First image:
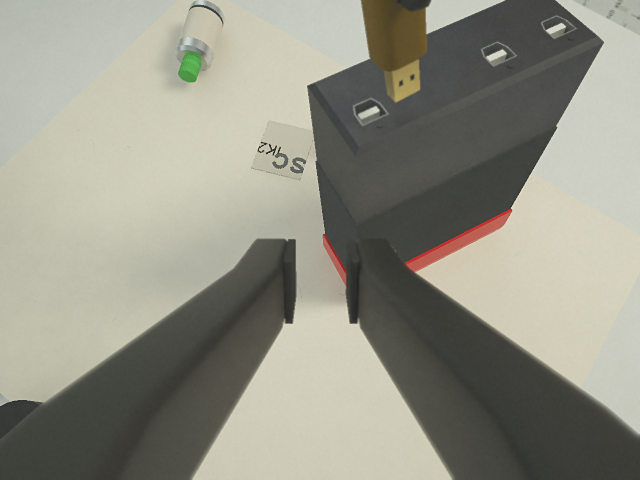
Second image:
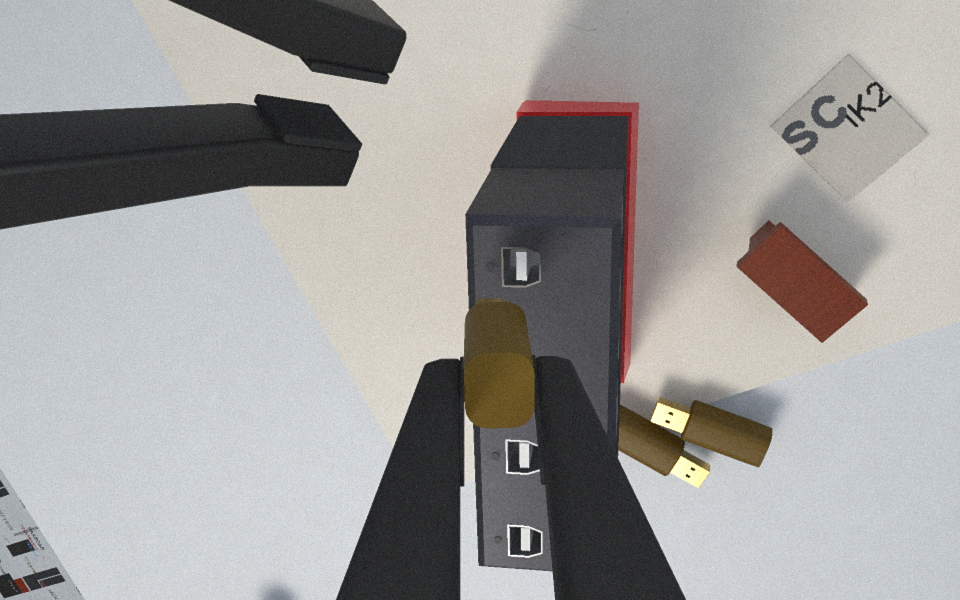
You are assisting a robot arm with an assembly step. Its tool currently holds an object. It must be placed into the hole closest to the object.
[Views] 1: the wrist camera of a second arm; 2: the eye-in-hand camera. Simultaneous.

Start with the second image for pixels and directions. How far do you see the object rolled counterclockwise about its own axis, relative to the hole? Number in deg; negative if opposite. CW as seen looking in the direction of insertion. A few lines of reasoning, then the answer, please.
Across its tip, its midline runs from (476, 316) to (512, 315)
Matched to the hole, that would run from (476, 316) to (512, 315)
So it's rolled about 0°
Answer: 0

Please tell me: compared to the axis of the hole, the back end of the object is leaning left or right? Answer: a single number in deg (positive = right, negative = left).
7

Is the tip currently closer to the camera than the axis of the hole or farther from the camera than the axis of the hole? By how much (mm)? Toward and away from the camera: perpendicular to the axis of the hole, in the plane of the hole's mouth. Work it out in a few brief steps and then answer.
The second image: tip at (494, 315), hole at (521, 267)
The first image: tip at (401, 90), hole at (368, 110)
Let g be the gap along the axis, d the offset away from the second image's camera, and s the offset to the right in the second image
s ≈ -2.0 mm
In the second image it looks 11.3 mm out along the axis: 0.36 g + 0.93 d + 0.01 s = 11.3
In the first image it looks 5.8 mm out along the axis: 0.67 g + 0.16 d + 0.73 s = 5.8
Solving: g = 8.7 mm, d = 8.8 mm
Answer: Farther, 8.8 mm

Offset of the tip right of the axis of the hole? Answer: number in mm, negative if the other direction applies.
-2.0

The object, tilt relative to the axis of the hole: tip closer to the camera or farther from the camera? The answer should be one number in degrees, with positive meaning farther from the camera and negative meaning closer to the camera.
7

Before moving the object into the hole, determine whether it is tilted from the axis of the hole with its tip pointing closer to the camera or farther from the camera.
Farther
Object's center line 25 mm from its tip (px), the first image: (393, 7)
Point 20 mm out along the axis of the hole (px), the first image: (370, 58)
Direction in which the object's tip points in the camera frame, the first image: [0.22, 0.53, 0.82]
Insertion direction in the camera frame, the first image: [0.07, 0.45, 0.89]
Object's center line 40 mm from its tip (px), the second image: (499, 390)
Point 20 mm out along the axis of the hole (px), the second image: (509, 302)
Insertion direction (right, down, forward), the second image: [0.15, -0.37, 0.92]
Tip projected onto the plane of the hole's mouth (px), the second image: (500, 300)
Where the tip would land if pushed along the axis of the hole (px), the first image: (398, 111)

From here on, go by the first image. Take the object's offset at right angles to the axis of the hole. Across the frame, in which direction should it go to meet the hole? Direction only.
left

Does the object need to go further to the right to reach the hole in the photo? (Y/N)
N
